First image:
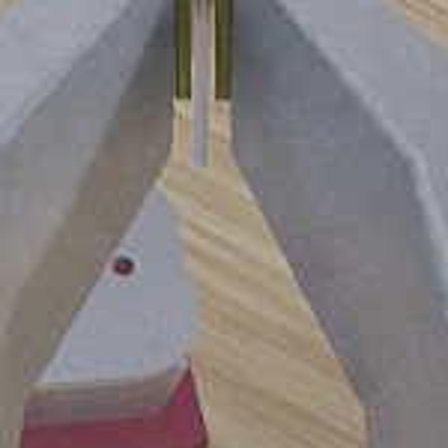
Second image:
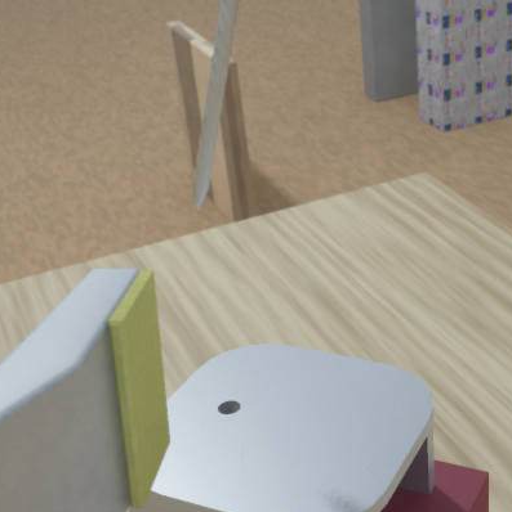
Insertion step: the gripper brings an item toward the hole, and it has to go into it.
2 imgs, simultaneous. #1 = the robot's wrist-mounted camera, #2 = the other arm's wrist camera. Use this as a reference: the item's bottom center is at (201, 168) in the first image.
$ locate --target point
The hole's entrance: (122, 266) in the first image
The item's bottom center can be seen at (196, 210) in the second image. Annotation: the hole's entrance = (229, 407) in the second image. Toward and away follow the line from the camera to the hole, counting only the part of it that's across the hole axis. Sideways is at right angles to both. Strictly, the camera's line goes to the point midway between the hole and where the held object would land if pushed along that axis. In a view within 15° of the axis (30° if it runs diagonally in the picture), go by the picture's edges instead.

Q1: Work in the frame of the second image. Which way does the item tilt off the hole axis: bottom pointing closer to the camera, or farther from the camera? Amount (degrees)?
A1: 5 deg farther

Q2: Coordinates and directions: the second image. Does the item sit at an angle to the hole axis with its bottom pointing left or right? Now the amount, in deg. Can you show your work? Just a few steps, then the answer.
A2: Bottom at (196, 210)
30 mm back along its center line: (226, 28)
If it were straight, that would be at (166, 22)
The difference has a component of 57.8 px right
At about 6.98 px/mm, that's 57.8 / 6.98 = 8.3 mm
Its back end leans asin(8.3 / 30) = 16° that way, so its bottom points left
Answer: 16 deg left

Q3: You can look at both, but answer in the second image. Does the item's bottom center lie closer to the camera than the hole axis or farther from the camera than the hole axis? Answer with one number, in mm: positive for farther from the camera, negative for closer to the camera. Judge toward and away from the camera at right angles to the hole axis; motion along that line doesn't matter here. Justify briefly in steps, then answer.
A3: The second image: bottom at (196, 210), hole at (229, 407)
The first image: bottom at (201, 168), hole at (122, 266)
Let g be the gap along the axis, d the offset away from the second image's camera, and s the offset to the right in the second image
s ≈ 0.0 mm
In the second image it looks 31.9 mm out along the axis: 0.81 g + 0.58 d = 31.9
In the first image it looks 5.1 mm across the axis (right is positive): 0.91 d - 0.41 s = 5.1
Solving: g = 35.4 mm, d = 5.6 mm
Answer: 5.6
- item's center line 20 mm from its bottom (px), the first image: (202, 96)
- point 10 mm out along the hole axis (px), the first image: (135, 235)
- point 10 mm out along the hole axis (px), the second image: (221, 359)
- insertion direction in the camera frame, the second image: [0.08, 0.85, 0.51]
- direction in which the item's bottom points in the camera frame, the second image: [-0.21, 0.82, 0.53]
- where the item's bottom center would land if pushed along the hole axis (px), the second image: (226, 389)
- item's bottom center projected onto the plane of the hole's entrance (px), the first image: (146, 287)
